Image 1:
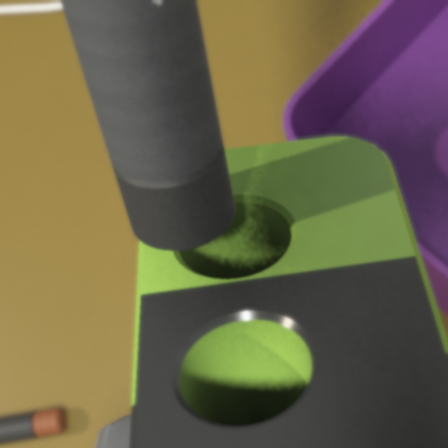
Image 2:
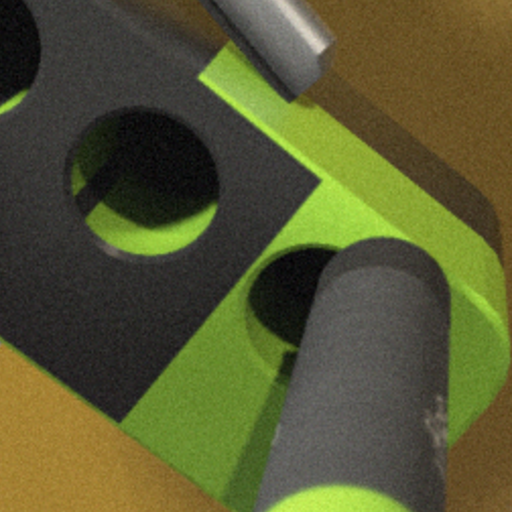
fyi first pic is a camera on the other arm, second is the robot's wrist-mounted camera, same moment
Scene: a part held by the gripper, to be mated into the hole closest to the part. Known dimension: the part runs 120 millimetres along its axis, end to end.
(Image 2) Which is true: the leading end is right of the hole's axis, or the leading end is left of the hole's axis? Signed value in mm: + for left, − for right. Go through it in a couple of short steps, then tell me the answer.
Leading end at [384, 297], hole at [315, 319]
Gap along the axis ≈ 0.1 mm
Pushed straight in, it lands at [384, 297]
Its miss has a component of 62.3 px right
Scale that way ≈ 10.01 px/mm
Offset = 62.3 / 10.01 = 6.2 mm
Answer: -6.2
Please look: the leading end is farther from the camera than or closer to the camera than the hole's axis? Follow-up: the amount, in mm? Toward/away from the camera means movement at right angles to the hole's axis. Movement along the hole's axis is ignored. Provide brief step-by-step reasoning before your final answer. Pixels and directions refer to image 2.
Image 2: leading end at [384, 297], hole at [315, 319]
Image 1: leading end at [185, 220], hole at [234, 234]
Let g be the gap along the axis, d the offset away from image 2's camera, and s the offset to the right in image 2
s ≈ 6.2 mm
In image 2 it looks -3.8 mm out along the axis: 0.34 g + 0.94 d - 0.05 s = -3.8
In image 1 it looks 2.9 mm out along the axis: 0.74 g + 0.26 d + 0.61 s = 2.9
Solving: g = 0.1 mm, d = -3.8 mm
Answer: 3.8 mm closer
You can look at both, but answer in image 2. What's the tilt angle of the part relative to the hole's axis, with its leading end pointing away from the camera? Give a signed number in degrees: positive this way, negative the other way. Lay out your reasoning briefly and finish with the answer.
If it were straight, the part would be seen about 19° from end-on
It's seen about 19° from end-on
Its rear end leans 19 - 19 = 0°
Answer: 0
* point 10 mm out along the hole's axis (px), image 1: [222, 173]
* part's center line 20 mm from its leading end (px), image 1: [152, 89]
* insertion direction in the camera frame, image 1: [0.01, 0.72, 0.70]
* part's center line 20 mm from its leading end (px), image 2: [373, 369]
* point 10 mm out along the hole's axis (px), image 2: [306, 353]
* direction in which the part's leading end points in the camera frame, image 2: [0.00, -0.30, 0.95]
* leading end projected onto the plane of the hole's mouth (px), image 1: [185, 221]
